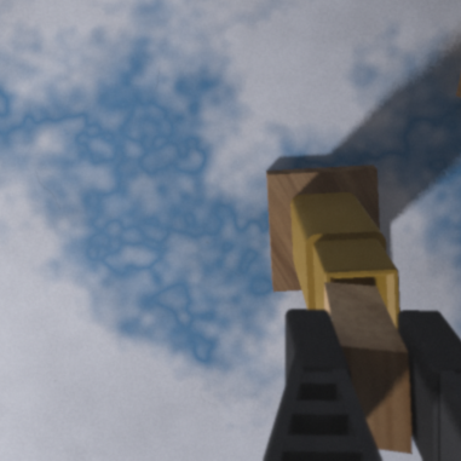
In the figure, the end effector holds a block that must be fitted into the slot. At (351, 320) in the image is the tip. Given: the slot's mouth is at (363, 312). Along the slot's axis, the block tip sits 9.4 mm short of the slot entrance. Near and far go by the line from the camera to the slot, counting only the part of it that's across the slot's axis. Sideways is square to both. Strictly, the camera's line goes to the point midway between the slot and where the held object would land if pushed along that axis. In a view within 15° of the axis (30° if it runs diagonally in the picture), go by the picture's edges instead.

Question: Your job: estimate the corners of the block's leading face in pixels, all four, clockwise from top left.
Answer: (324, 282), (376, 286), (379, 360), (325, 354)
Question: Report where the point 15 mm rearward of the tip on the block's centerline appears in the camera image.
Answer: (363, 361)
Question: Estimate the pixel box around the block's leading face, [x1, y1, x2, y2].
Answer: [324, 282, 379, 360]
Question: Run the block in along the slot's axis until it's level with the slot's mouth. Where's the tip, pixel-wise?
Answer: (339, 292)
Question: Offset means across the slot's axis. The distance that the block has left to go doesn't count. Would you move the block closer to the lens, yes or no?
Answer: No
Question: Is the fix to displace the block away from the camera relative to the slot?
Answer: Yes
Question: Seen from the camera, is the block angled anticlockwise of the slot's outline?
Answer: No
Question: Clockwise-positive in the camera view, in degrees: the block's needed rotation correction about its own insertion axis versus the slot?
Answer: -3°
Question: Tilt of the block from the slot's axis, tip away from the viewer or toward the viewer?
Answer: away
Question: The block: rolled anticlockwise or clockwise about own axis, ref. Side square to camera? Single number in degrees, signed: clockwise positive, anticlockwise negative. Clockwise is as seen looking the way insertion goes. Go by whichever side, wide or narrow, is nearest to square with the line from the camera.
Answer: 16
